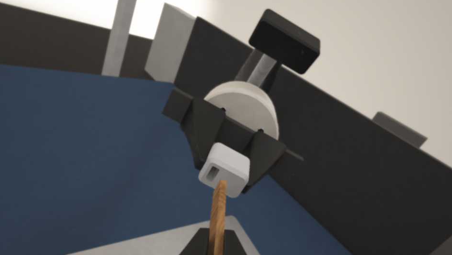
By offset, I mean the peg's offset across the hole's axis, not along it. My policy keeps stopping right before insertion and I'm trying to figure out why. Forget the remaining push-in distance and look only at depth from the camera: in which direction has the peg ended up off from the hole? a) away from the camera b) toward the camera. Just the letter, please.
b

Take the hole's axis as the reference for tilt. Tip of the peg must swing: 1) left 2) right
2

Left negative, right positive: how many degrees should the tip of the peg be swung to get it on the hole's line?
6°

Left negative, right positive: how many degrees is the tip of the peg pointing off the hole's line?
-6°

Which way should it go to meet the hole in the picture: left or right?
Left

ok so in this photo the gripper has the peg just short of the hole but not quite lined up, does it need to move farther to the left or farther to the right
farther to the left

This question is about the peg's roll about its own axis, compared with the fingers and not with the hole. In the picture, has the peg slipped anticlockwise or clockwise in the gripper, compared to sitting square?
clockwise

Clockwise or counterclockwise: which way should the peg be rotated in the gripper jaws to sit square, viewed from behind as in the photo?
Counterclockwise

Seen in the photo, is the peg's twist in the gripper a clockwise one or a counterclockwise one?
It's a clockwise twist.
